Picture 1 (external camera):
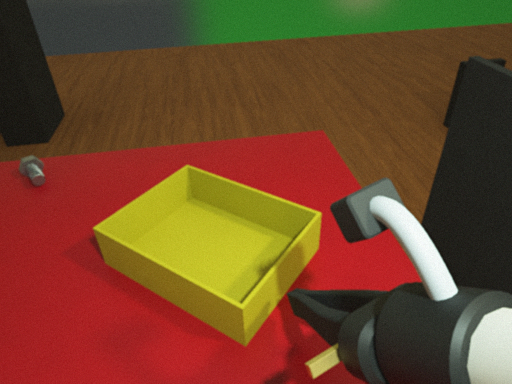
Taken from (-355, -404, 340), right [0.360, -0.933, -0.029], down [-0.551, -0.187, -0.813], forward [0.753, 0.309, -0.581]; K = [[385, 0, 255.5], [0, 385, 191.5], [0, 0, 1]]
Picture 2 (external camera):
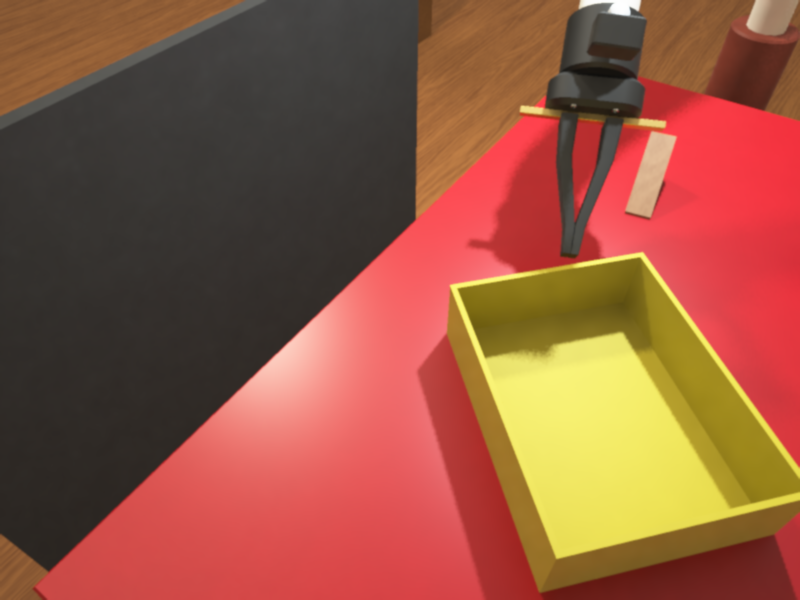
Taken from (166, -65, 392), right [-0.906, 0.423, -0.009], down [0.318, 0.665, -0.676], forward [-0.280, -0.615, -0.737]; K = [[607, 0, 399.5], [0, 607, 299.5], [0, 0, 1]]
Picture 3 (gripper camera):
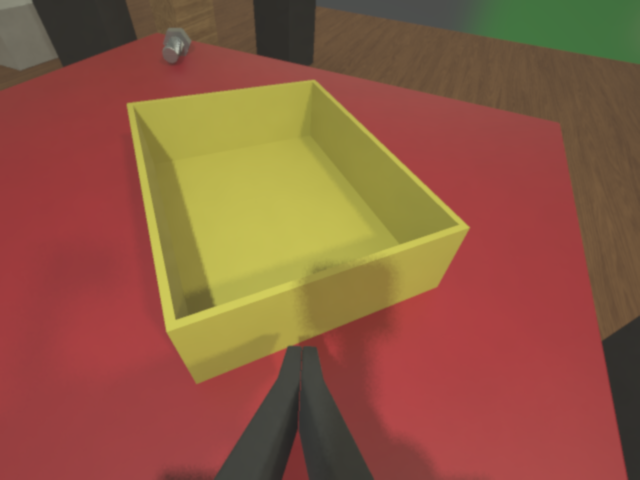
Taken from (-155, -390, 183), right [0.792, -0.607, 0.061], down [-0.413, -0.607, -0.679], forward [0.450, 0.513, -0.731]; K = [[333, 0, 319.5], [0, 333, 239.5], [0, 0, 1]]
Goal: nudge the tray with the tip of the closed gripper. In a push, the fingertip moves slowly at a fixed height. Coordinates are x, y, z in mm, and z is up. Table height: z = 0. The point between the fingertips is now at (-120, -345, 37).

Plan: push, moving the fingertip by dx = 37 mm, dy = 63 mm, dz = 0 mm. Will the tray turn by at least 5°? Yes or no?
No
